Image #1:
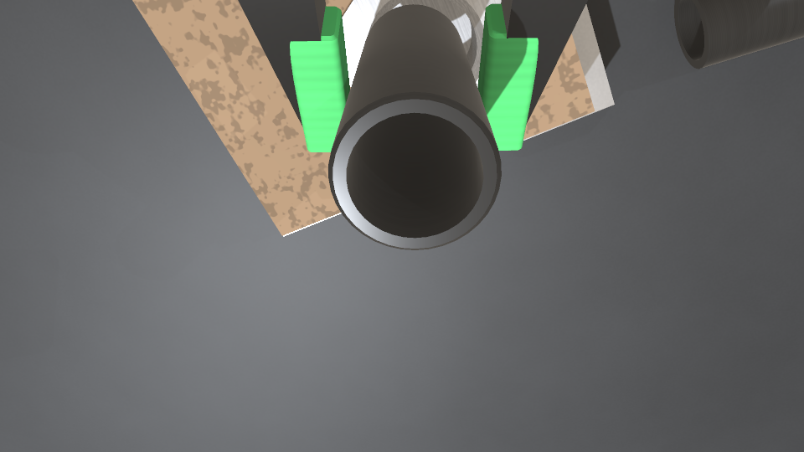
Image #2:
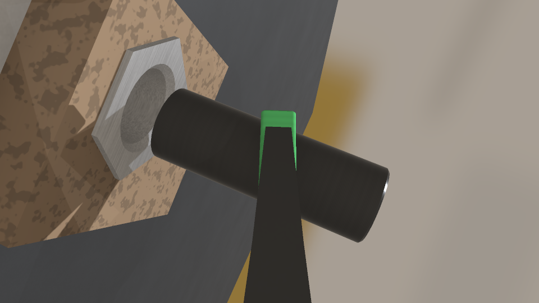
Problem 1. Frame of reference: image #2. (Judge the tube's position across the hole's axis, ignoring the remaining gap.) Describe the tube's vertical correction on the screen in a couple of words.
Move it up
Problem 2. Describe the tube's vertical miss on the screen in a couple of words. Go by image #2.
Too far down
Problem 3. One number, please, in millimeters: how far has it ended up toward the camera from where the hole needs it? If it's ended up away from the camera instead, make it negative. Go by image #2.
-2.6 mm
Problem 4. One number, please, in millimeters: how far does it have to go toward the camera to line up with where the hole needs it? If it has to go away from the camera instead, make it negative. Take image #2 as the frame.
+2.6 mm
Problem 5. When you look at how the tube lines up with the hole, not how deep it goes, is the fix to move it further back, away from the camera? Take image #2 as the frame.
No
